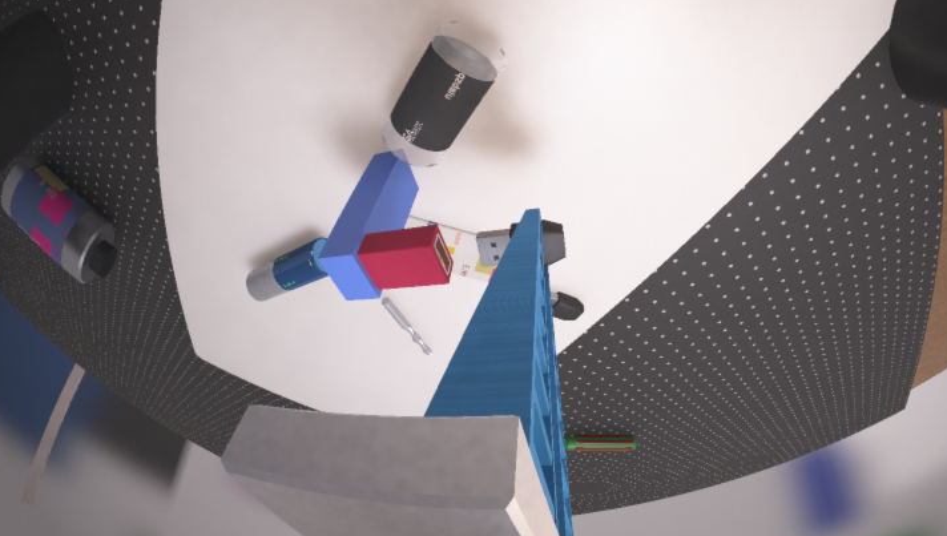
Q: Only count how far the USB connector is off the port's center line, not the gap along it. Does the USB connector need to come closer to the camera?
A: Yes.
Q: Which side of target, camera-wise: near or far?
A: Far.
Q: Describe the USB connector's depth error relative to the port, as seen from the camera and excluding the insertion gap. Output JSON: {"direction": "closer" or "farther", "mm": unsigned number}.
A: {"direction": "farther", "mm": 12}
